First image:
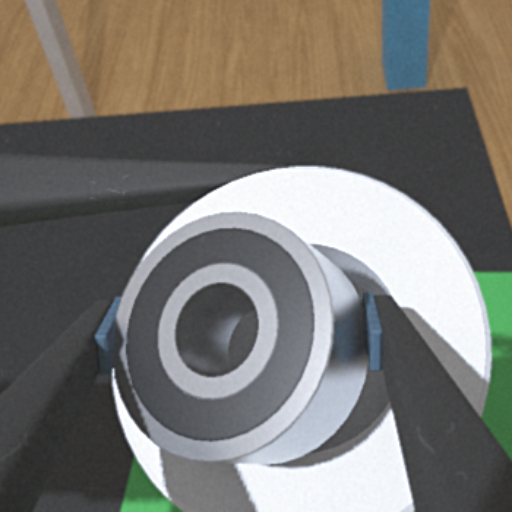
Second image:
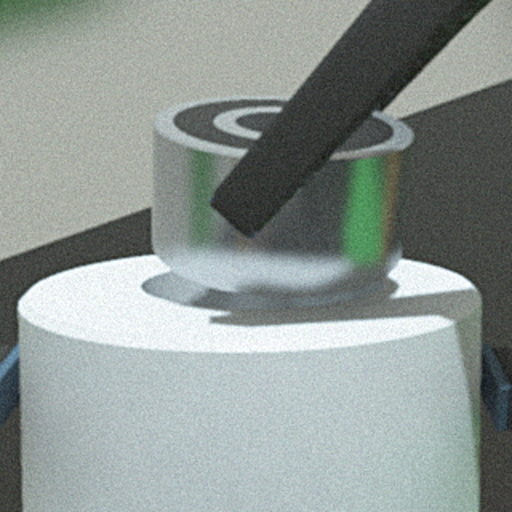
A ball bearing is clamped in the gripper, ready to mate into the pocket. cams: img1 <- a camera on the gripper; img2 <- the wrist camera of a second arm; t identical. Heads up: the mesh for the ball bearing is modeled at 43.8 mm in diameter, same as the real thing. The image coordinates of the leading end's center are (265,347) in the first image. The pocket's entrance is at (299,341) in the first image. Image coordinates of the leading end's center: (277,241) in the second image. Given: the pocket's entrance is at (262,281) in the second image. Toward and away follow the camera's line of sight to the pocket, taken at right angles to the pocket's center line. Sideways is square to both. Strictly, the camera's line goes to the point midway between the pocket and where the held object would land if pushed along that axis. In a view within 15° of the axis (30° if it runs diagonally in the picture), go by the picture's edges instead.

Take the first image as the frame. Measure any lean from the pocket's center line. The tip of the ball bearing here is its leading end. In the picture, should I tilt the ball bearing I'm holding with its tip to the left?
Yes
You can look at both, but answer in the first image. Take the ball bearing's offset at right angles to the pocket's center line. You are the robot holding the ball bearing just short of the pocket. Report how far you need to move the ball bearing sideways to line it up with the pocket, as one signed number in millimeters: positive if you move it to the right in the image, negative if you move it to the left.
+7 mm
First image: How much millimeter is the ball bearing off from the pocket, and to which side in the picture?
7 mm to the left
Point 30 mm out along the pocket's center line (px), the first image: (278,301)
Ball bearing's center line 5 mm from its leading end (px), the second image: (279,215)
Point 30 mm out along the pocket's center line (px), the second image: (262,119)
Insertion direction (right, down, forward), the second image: [0.00, 1.00, 0.06]
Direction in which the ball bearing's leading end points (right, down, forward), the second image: [-0.06, 0.95, 0.30]
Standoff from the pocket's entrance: 0.008 m
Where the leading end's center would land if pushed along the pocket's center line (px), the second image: (277,288)
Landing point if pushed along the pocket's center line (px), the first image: (271,356)
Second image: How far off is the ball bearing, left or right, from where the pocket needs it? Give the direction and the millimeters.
3 mm right
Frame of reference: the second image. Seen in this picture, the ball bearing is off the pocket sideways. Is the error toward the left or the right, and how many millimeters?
Toward the right, 3 mm
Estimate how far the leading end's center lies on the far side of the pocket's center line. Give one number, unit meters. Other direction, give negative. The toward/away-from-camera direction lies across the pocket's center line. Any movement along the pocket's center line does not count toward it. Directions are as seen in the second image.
-0.006
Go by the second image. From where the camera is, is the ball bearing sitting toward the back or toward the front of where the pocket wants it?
front
